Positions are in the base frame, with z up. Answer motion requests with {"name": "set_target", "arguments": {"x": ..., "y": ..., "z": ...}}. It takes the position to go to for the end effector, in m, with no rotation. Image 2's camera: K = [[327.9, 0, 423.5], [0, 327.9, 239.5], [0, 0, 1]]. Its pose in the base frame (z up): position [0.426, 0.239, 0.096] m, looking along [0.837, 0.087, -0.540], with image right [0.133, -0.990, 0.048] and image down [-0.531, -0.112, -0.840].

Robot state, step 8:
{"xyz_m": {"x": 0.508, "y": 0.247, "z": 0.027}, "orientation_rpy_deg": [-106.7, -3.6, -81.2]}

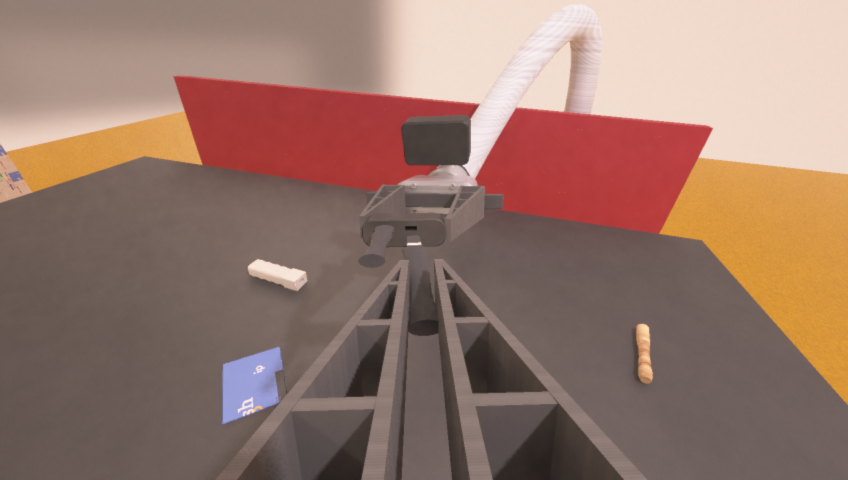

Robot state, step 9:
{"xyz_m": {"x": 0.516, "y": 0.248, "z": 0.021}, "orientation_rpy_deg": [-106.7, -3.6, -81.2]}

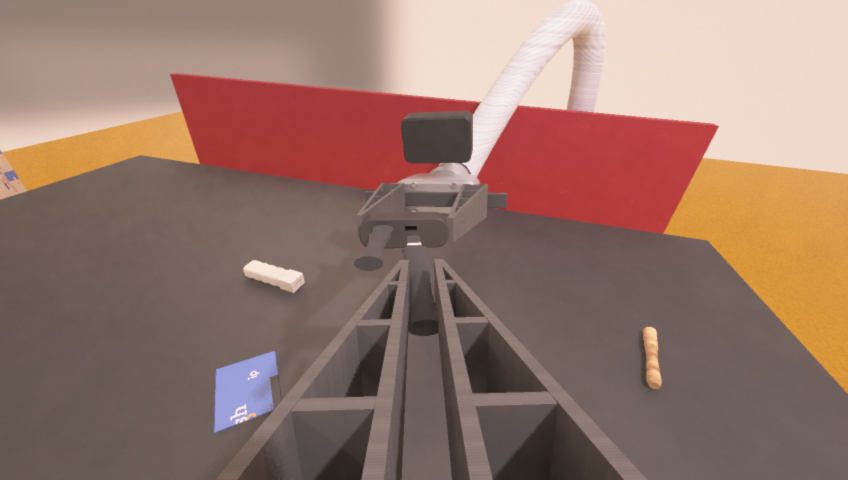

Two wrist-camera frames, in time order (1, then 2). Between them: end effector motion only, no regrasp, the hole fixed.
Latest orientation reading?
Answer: [-106.7, -3.6, -81.2]
